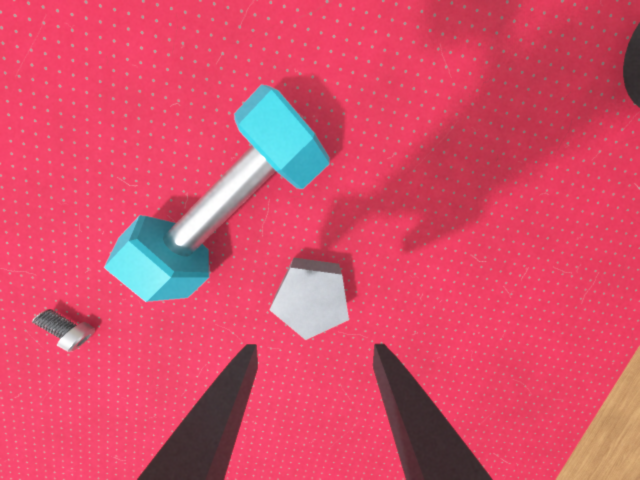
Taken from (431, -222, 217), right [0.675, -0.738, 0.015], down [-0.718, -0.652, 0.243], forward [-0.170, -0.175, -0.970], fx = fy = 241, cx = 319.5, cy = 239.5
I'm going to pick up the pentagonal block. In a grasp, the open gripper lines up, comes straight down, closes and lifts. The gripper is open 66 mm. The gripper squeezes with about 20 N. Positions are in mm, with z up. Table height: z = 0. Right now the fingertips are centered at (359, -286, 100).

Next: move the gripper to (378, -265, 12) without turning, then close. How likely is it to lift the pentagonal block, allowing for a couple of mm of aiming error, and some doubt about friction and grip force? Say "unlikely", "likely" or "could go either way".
could go either way

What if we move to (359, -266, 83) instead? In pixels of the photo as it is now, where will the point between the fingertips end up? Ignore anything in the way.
(291, 317)

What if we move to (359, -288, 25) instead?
(317, 295)

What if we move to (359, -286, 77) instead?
(315, 331)

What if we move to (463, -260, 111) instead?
(431, 184)

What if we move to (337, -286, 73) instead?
(294, 347)

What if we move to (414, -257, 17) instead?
(333, 225)

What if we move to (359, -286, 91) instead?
(315, 344)

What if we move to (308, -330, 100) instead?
(311, 444)
